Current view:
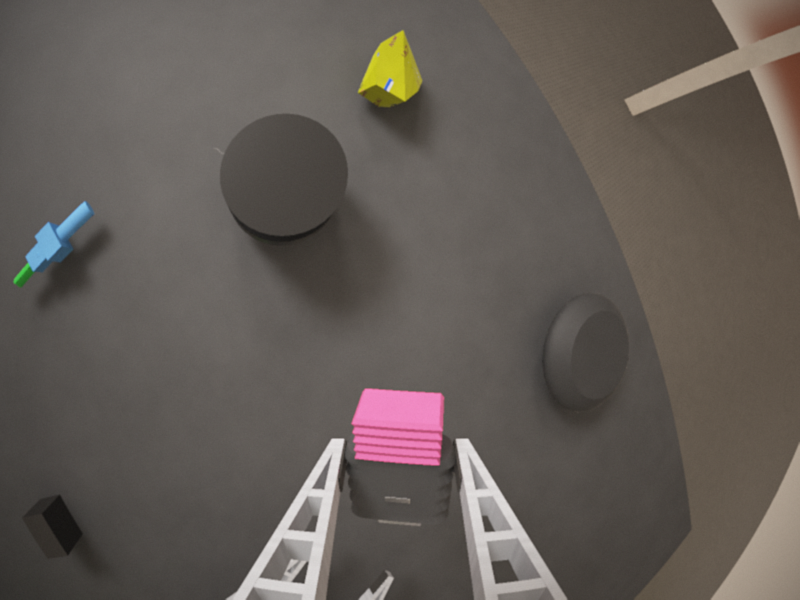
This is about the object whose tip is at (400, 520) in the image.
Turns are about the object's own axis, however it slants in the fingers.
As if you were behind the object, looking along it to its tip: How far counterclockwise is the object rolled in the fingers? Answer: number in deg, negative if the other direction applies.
-7
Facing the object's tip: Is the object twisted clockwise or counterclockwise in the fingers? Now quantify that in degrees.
7° counterclockwise
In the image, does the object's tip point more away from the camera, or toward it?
away
